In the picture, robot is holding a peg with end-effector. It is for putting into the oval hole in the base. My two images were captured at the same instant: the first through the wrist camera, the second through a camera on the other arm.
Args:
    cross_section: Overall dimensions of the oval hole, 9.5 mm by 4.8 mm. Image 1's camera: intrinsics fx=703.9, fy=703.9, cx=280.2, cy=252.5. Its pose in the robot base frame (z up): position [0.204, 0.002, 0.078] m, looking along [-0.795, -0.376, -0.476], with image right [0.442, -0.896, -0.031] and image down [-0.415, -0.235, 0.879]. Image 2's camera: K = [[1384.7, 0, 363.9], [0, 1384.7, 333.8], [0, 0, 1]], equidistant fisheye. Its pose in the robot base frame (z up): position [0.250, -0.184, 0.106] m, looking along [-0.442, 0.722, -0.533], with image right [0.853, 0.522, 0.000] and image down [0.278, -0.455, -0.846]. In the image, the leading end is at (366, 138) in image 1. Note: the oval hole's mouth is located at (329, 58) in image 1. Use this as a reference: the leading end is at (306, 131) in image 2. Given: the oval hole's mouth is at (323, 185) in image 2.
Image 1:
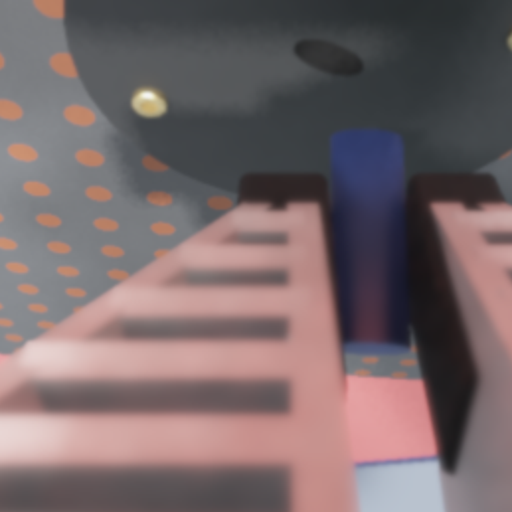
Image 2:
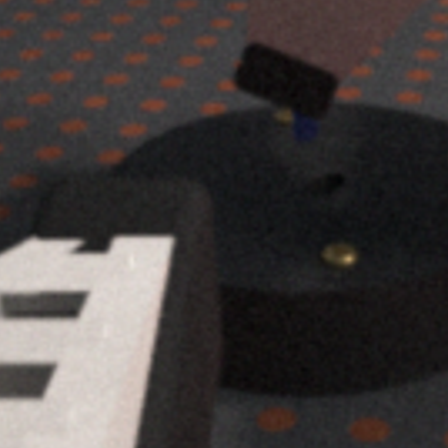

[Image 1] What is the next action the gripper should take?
Tilt the peg's back end 2° towards the camera, pivoting on its leading end. Roll it 26° clockwise, as seen from its back end. Move the peg 4.3 mm left and 2.2 mm towards the camera. Then guide it straight in.
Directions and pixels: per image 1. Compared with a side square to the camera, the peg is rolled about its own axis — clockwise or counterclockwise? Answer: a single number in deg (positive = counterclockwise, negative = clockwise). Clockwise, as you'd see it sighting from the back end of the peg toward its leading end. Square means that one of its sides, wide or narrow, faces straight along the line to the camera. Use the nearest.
-7
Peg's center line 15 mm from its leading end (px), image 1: (368, 253)
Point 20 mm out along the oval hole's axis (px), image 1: (329, 196)
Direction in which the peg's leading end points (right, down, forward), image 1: [0.04, -0.90, 0.44]
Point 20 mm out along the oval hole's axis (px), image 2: (321, 58)
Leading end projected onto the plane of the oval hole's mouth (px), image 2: (307, 198)
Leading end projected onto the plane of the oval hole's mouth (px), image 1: (364, 69)
